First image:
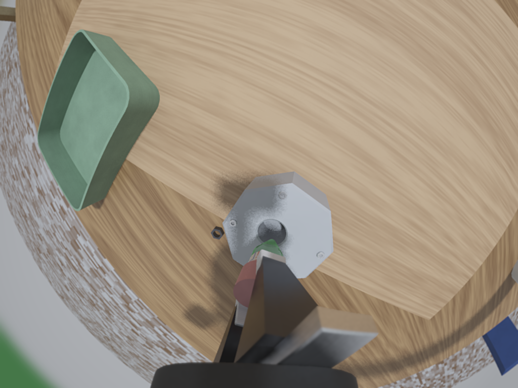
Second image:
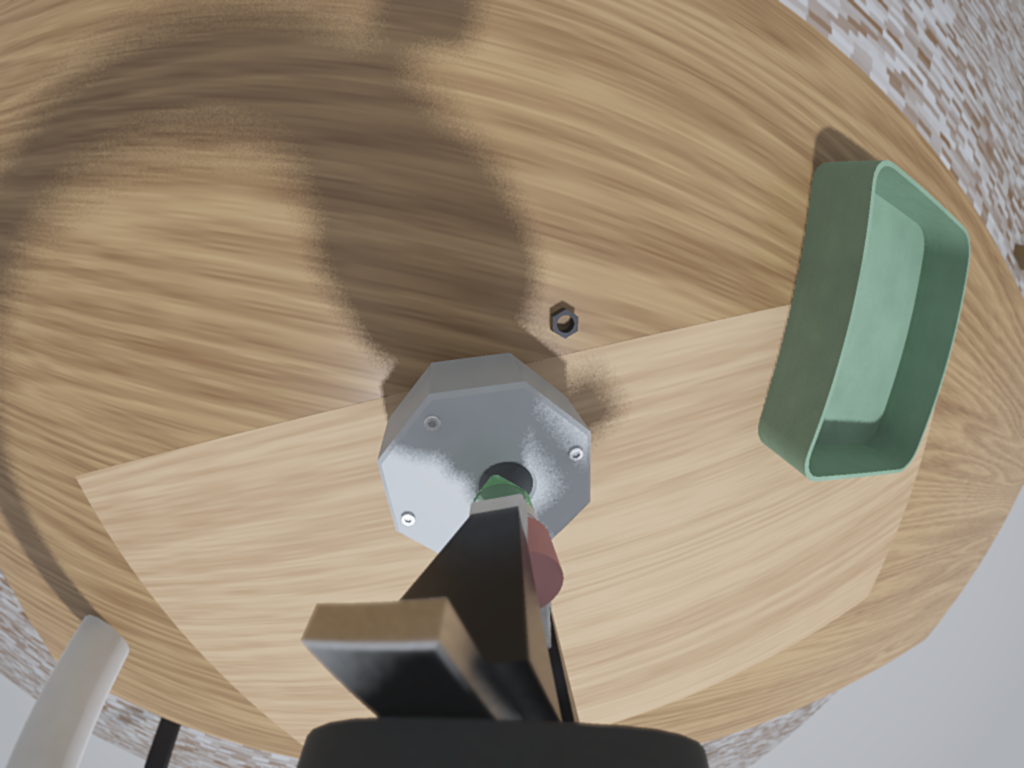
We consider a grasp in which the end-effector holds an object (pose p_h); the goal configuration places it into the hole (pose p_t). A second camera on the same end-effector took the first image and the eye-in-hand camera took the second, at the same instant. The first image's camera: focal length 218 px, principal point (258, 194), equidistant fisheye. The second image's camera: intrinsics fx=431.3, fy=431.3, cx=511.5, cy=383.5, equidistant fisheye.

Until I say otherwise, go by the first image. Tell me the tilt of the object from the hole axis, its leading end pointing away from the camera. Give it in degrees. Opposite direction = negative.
-1

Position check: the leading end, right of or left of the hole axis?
Right

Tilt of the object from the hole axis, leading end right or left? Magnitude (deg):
0°

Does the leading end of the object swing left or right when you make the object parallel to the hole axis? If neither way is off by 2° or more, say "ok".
ok

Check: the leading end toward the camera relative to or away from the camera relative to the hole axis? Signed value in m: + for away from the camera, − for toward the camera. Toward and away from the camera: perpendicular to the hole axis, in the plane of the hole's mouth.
0.0052

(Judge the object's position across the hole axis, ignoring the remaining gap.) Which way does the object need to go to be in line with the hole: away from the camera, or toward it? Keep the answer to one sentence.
It needs to go toward the camera.
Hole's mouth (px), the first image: (271, 233)
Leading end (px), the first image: (271, 242)
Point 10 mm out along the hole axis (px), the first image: (269, 241)
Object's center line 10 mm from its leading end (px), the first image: (269, 250)
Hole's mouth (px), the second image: (506, 487)
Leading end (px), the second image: (495, 480)
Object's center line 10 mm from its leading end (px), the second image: (499, 497)
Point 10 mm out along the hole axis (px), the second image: (510, 504)
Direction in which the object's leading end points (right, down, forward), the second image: [-0.14, -0.32, 0.94]
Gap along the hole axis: 0.0014 m
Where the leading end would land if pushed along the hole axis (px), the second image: (495, 478)
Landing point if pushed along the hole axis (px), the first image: (272, 240)

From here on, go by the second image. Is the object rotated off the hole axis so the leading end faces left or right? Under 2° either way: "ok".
ok

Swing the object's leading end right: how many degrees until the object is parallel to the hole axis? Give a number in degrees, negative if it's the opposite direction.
0
